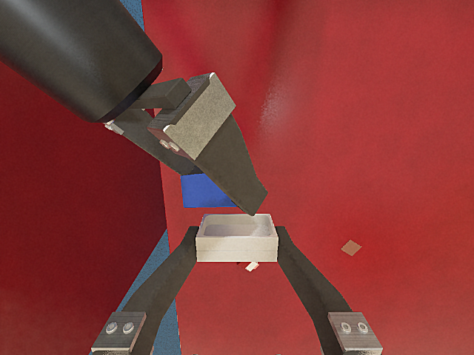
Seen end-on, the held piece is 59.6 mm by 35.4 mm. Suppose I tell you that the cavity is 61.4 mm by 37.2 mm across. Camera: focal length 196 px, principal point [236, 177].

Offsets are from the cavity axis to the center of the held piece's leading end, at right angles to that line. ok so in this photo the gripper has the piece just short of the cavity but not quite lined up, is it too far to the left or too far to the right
too far to the left
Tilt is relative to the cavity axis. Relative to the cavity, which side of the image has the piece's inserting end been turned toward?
Right
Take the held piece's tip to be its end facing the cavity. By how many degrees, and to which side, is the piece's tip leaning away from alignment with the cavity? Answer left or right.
4.6 degrees, right
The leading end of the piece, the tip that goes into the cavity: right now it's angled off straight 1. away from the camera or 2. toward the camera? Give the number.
2
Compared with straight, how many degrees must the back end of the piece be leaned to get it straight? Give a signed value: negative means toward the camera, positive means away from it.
-14.6°
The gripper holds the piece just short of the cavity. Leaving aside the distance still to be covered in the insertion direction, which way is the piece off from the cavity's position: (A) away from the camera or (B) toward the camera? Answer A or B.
A
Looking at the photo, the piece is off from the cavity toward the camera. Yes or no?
No
